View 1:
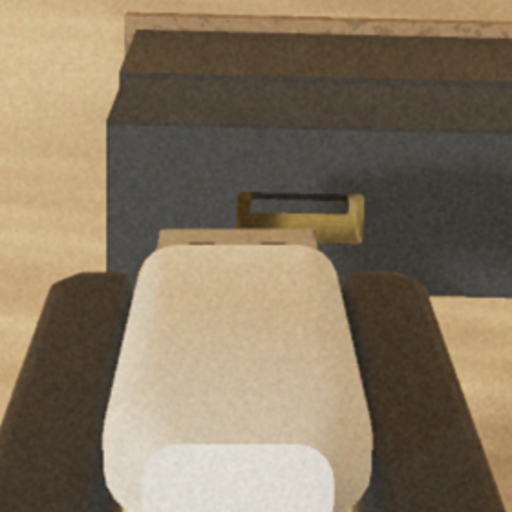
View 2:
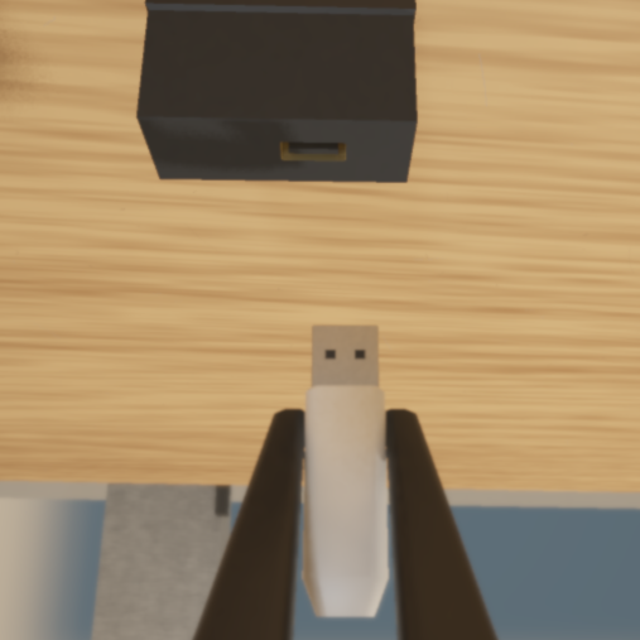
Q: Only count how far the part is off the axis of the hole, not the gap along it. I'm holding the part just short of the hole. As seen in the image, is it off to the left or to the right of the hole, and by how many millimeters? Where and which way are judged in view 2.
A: To the right, 6.2 mm

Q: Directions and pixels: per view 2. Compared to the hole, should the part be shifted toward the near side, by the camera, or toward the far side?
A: Toward the near side, 5.3 mm.

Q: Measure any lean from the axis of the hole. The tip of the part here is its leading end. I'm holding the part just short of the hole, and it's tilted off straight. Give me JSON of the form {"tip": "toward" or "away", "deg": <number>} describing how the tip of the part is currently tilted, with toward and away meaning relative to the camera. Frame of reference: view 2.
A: {"tip": "toward", "deg": 2}

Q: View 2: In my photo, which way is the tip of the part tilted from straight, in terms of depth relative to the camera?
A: Toward the camera

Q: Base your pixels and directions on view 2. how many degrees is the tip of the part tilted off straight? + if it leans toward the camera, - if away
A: +2°
